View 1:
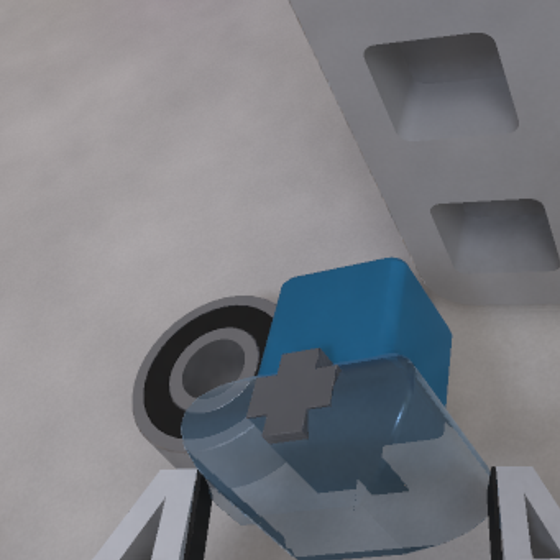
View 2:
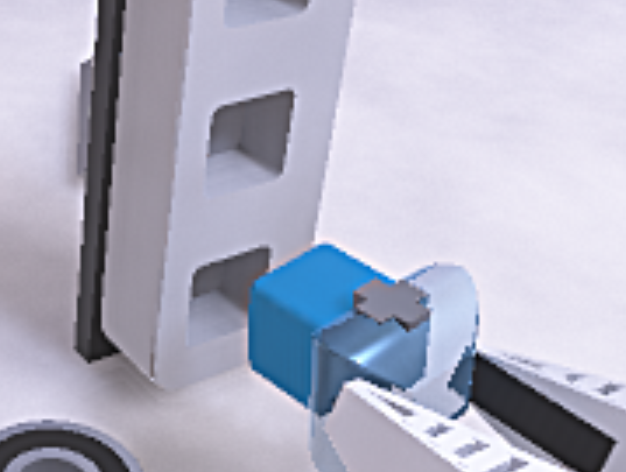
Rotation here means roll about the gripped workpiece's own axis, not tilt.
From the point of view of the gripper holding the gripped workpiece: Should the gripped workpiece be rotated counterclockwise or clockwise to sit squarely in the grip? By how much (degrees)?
clockwise, 24°
